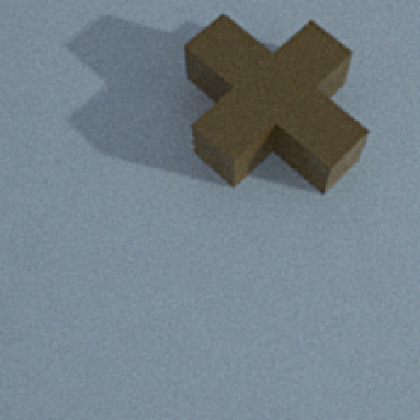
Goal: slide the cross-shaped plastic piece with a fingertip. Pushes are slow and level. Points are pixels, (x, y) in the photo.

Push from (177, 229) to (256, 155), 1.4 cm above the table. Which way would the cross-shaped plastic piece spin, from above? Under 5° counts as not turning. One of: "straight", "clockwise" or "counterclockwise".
counterclockwise
